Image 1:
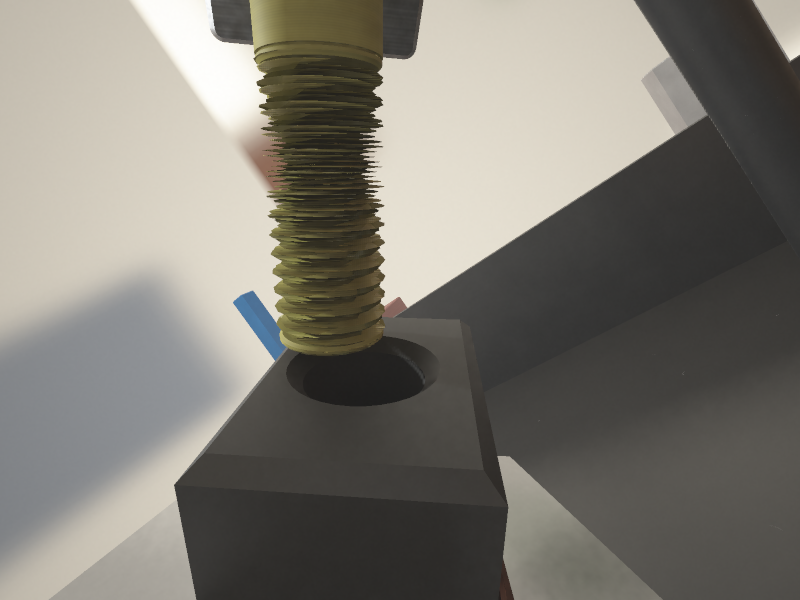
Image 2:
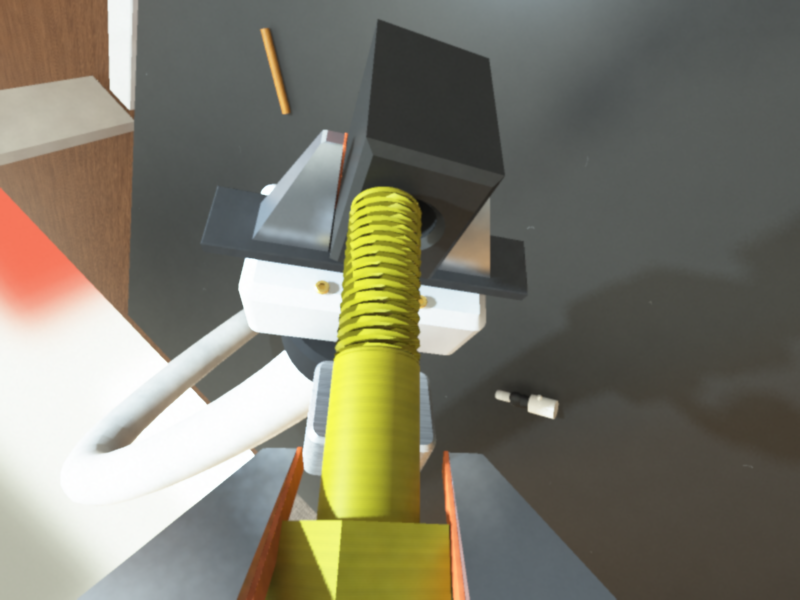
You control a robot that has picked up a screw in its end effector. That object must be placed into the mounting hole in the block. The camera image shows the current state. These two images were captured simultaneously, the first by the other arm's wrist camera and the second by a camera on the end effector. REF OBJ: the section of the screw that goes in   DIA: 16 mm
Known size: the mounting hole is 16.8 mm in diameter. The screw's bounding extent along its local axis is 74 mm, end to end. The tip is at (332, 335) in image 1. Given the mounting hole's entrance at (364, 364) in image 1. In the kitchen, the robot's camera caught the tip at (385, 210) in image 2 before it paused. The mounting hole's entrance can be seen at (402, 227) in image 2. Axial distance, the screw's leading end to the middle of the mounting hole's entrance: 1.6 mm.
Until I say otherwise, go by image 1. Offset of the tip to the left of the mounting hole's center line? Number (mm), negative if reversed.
+4.4

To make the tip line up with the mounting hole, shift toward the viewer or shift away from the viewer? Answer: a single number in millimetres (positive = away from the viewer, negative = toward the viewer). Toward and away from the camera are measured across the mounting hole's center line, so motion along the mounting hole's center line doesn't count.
-7.3

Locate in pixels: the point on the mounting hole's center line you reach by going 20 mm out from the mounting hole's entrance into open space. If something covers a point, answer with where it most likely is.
(361, 216)

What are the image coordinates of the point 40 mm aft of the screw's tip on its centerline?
(318, 29)

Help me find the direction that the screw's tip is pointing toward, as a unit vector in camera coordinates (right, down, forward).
[-0.01, 0.95, 0.31]

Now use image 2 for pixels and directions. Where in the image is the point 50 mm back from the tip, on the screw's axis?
(372, 442)

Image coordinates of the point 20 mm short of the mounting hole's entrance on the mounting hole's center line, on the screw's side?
(399, 299)

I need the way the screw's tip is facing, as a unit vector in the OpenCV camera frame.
[0.03, -0.87, 0.49]

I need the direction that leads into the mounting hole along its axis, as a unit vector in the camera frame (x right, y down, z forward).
[0.03, -0.87, 0.49]

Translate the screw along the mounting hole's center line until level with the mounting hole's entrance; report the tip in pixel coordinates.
(386, 205)

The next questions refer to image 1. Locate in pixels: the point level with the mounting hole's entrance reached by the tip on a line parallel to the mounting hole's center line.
(333, 344)
